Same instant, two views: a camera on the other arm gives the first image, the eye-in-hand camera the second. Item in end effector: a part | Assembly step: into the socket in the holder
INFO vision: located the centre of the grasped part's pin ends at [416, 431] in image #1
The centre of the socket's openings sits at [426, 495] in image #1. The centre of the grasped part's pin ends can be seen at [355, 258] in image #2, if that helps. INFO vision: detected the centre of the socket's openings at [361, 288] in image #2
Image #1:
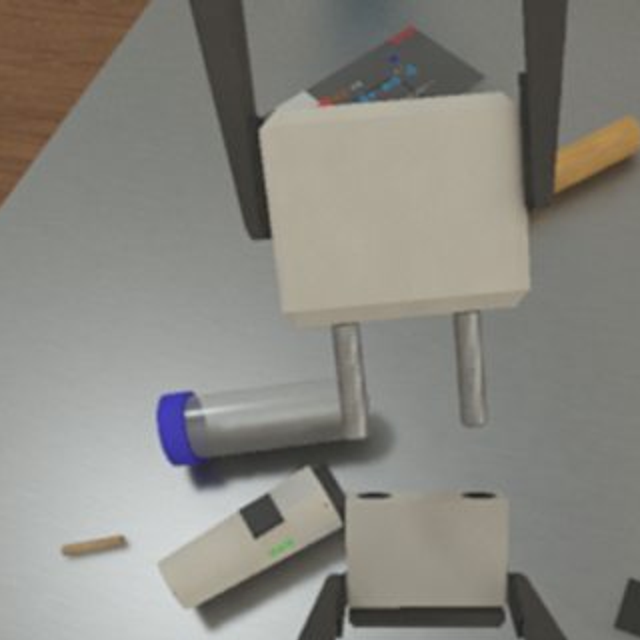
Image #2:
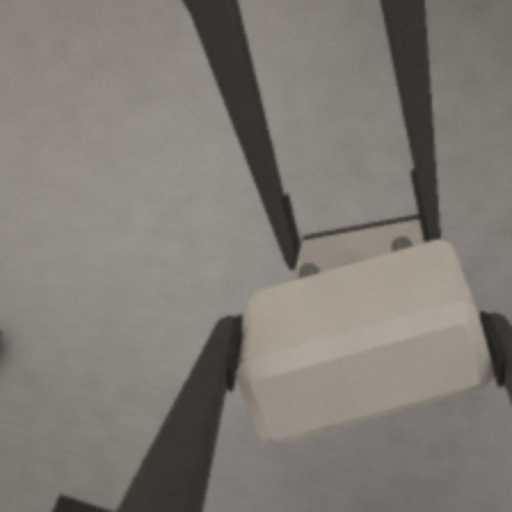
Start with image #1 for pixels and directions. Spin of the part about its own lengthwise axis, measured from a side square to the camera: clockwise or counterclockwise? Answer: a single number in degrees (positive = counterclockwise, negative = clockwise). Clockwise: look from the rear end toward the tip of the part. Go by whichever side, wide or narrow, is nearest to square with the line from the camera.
+5
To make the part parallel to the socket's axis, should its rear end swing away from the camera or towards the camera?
away
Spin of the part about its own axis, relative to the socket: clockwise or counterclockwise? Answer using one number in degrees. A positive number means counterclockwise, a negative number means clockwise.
+4
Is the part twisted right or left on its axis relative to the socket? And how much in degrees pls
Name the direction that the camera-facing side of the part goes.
right, 4 degrees
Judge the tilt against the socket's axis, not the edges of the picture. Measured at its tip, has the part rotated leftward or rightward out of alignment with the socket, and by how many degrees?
Rightward, 5°
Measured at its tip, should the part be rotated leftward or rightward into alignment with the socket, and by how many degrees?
Leftward, 5°
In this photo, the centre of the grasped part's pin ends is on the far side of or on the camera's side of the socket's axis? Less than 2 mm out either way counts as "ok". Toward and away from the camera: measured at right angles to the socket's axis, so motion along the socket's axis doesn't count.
camera's side
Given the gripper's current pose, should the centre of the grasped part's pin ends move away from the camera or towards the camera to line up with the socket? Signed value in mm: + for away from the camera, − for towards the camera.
+13.9
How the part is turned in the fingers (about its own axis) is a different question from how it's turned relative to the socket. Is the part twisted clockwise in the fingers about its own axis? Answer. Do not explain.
no
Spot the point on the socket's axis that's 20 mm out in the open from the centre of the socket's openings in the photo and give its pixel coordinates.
[427, 384]
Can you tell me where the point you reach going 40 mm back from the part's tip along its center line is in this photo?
[392, 167]
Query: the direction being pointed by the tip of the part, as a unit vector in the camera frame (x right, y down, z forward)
[0.09, 0.97, 0.24]
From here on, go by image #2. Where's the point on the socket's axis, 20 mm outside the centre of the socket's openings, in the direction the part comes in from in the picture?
[358, 337]
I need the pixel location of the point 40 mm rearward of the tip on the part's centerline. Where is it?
[363, 357]
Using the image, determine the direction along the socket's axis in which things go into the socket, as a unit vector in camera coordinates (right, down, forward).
[0.04, -0.42, 0.90]
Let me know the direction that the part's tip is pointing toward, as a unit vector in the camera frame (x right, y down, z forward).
[-0.03, -0.35, 0.94]
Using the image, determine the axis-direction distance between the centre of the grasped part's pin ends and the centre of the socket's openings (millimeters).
13.3 mm
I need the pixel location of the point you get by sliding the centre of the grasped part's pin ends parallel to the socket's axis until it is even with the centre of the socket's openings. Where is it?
[357, 229]
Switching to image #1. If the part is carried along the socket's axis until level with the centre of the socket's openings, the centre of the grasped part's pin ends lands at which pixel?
[415, 512]
